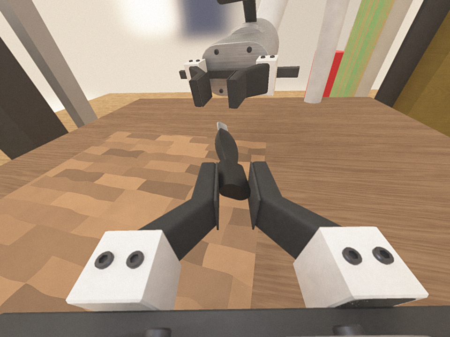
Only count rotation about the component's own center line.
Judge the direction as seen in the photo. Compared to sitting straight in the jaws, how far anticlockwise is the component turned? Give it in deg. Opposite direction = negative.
-31
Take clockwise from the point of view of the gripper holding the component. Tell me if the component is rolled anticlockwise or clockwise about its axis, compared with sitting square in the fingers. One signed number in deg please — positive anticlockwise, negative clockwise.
-31
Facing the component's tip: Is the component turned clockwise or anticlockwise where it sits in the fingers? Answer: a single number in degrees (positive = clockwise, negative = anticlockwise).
-31
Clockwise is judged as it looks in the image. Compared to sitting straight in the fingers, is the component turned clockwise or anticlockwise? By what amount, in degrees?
Clockwise, 31 degrees
